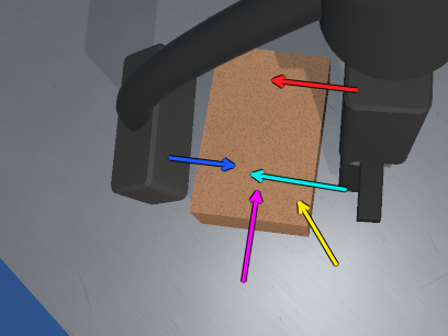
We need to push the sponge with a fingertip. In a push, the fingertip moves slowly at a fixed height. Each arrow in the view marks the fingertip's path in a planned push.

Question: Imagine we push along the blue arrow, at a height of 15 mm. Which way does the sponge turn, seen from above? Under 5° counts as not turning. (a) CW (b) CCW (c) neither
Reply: b
